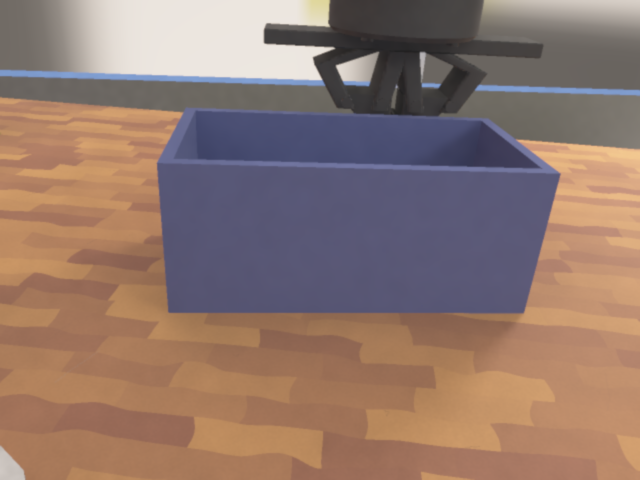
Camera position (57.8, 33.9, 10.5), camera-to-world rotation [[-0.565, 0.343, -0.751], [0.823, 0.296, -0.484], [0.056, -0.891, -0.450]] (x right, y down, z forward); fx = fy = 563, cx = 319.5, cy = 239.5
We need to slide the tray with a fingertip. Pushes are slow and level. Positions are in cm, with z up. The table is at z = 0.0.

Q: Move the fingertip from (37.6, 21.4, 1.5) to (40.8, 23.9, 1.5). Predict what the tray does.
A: It slides along with almost no turn.
